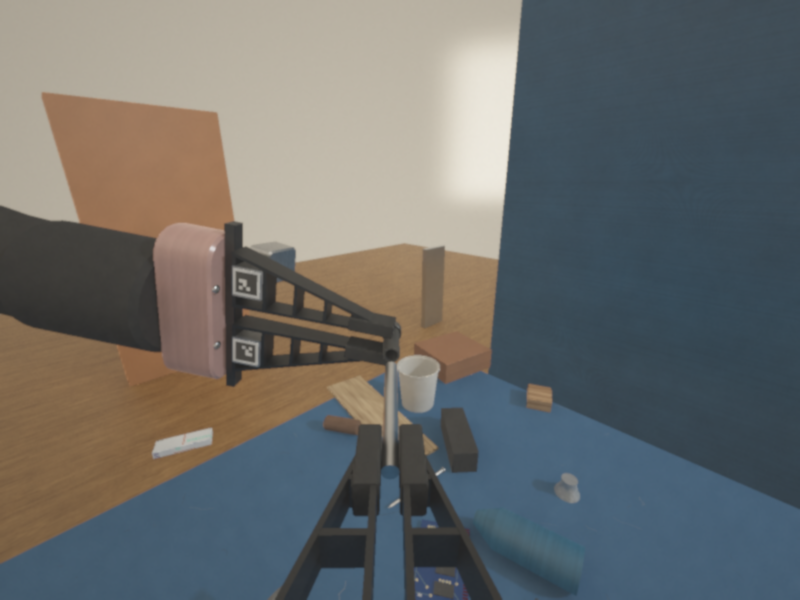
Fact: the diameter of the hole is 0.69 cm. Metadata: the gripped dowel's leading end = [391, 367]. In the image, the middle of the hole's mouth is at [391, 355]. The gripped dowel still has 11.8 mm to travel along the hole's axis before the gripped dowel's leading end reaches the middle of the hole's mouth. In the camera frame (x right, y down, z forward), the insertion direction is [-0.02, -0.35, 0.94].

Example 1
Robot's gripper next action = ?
It's lined up and straight, so slide it straight in.

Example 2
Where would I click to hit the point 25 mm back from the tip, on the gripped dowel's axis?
[390, 397]

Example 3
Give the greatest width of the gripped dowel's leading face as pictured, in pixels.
12

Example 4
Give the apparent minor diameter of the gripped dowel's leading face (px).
10

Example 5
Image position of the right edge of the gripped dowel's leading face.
[397, 367]

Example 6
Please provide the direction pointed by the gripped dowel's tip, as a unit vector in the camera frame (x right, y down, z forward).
[-0.02, -0.35, 0.94]

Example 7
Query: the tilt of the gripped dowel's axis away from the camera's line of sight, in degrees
31

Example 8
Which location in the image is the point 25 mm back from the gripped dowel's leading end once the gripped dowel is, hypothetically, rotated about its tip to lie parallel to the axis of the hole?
[390, 397]

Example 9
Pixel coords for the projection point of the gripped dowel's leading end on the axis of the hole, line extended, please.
[391, 367]

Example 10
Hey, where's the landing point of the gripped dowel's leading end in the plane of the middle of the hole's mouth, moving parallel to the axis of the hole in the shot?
[391, 355]
